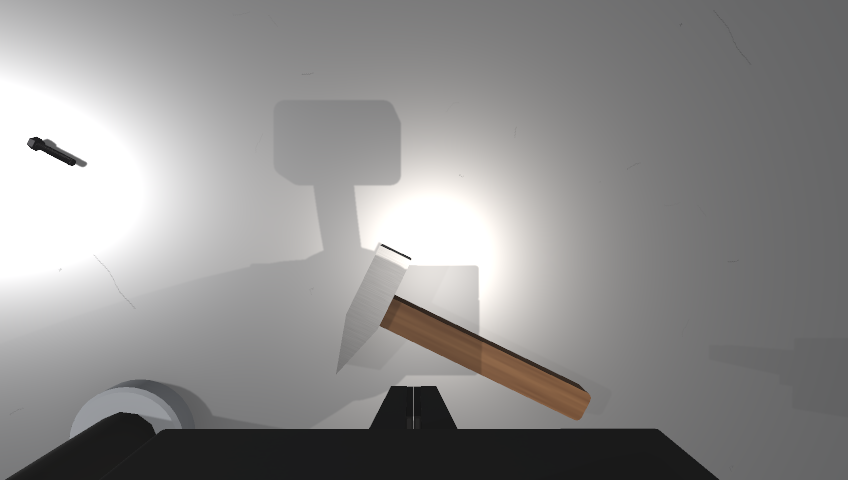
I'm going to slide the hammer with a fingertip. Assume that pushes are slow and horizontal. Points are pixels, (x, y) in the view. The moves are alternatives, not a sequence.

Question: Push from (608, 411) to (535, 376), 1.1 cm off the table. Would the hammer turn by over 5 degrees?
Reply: No.

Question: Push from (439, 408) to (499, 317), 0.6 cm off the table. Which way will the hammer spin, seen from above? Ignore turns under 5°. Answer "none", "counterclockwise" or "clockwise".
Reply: counterclockwise

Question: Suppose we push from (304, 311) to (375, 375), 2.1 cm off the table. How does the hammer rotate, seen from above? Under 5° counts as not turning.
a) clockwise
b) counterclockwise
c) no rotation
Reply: b

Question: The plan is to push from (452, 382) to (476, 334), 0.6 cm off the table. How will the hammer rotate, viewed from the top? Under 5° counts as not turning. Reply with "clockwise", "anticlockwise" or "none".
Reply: anticlockwise

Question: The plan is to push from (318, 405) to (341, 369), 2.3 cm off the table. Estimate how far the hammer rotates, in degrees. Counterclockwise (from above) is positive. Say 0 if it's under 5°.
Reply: 0

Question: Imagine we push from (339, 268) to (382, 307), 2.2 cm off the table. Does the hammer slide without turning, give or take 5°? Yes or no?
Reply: Yes

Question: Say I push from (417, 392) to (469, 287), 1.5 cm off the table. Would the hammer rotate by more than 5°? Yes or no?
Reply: Yes

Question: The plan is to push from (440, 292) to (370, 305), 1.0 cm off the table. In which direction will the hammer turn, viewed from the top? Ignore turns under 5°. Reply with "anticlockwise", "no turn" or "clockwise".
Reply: no turn

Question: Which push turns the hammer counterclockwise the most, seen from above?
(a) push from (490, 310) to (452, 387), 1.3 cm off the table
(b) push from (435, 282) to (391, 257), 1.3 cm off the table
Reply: (b)
